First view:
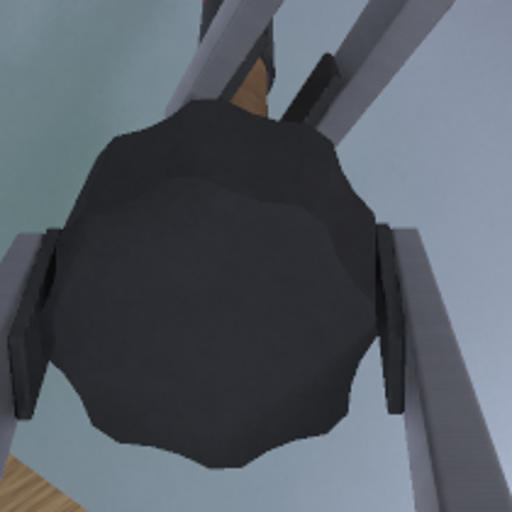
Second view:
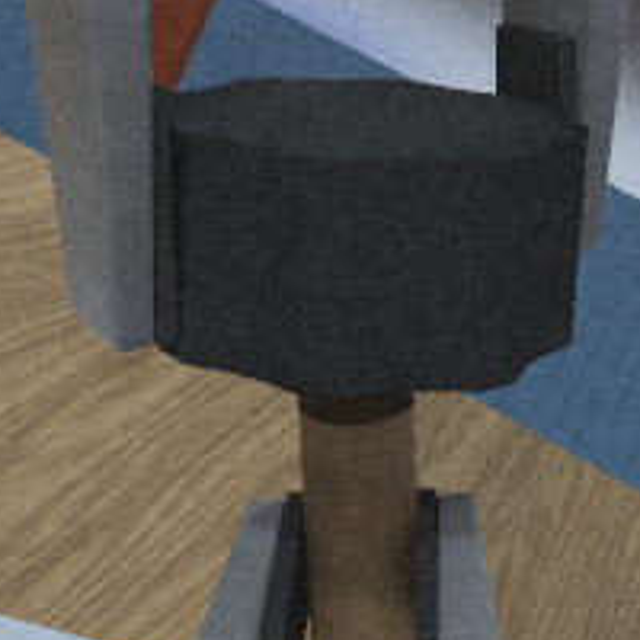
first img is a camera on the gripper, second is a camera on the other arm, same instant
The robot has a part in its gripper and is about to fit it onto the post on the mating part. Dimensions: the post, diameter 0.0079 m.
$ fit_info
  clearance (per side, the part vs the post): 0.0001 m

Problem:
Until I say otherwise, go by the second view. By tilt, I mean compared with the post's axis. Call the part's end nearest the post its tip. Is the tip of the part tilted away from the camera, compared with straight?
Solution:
No

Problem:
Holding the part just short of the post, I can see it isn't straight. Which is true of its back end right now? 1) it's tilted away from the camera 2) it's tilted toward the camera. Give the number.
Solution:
1

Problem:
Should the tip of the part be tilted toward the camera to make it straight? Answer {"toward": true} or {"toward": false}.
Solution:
{"toward": false}

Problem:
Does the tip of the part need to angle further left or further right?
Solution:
Further right

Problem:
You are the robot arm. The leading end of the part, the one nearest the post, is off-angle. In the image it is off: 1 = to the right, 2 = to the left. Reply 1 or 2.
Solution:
2

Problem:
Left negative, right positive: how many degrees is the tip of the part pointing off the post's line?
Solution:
-5°
